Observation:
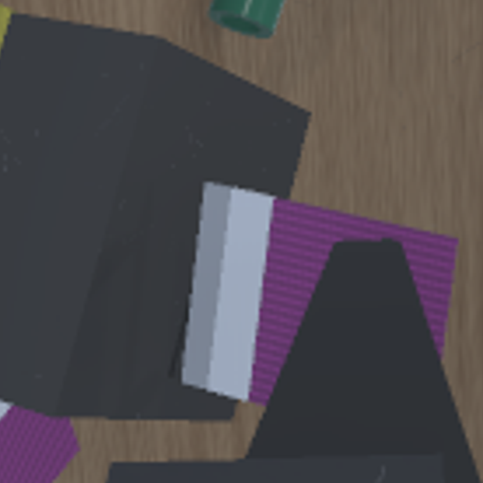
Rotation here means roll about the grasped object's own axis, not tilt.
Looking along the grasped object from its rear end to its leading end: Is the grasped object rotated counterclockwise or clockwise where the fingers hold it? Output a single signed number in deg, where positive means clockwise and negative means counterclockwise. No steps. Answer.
+22
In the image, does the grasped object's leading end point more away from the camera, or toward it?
away
